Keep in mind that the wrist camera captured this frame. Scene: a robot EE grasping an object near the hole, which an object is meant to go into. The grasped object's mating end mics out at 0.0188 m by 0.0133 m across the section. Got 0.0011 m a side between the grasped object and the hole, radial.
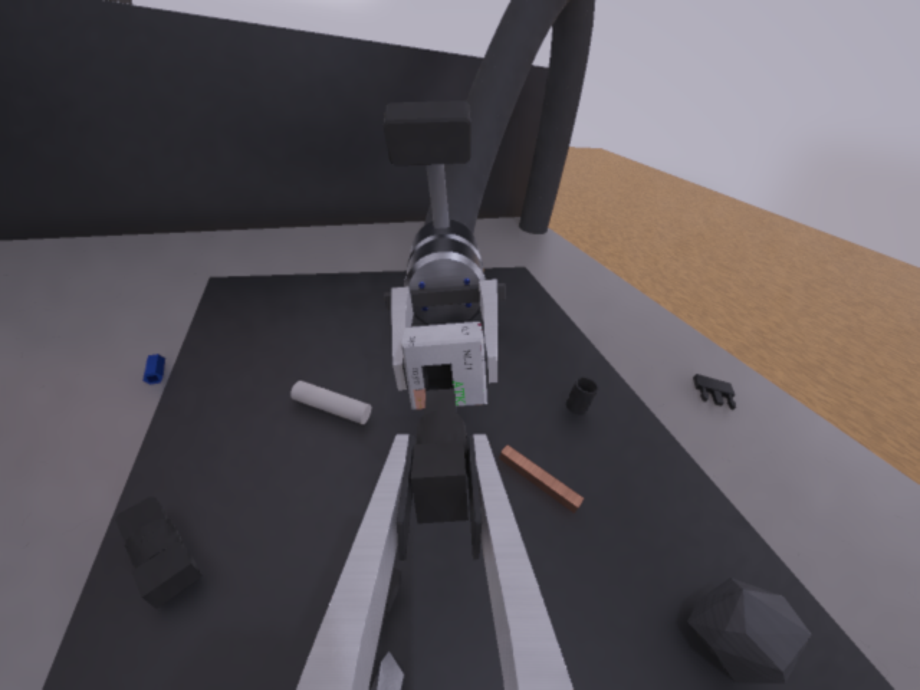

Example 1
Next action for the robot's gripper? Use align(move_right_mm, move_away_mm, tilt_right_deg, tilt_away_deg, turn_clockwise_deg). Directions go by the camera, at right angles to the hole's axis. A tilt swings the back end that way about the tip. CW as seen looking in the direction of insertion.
align(-2.0, -0.6, 0, 0, -2)

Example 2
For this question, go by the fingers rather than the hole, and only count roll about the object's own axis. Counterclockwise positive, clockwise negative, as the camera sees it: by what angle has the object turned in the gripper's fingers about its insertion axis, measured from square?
4°

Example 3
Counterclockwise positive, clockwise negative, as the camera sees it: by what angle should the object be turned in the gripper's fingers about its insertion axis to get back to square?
-4°

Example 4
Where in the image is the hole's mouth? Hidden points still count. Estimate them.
(438, 382)

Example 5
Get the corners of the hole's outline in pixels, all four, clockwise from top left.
(421, 365), (451, 363), (455, 397), (426, 399)

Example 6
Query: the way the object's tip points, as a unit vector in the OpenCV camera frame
[-0.04, -0.43, 0.90]

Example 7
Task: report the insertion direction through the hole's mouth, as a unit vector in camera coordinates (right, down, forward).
[-0.03, -0.44, 0.90]

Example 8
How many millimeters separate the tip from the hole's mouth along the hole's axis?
18.1 mm

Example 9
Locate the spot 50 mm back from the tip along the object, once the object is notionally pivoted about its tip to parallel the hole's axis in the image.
(440, 485)

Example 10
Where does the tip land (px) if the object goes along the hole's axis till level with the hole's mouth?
(442, 383)

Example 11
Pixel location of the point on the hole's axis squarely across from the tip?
(437, 402)
